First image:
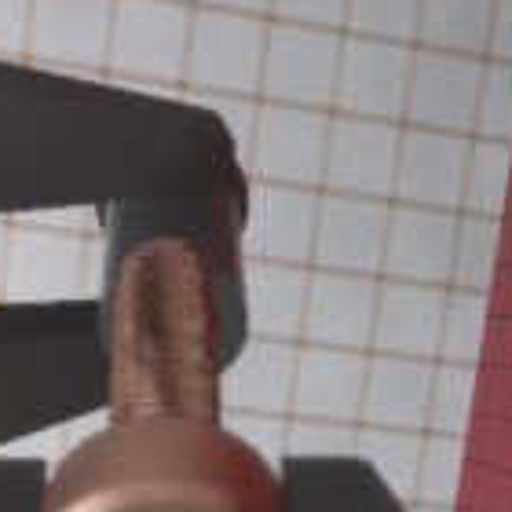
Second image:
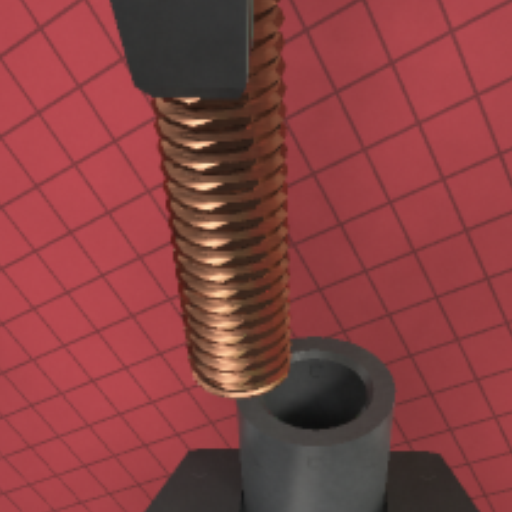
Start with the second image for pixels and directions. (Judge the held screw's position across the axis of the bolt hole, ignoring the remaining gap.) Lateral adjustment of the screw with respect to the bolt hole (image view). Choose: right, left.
Right
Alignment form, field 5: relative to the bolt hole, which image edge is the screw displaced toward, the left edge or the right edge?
Left edge
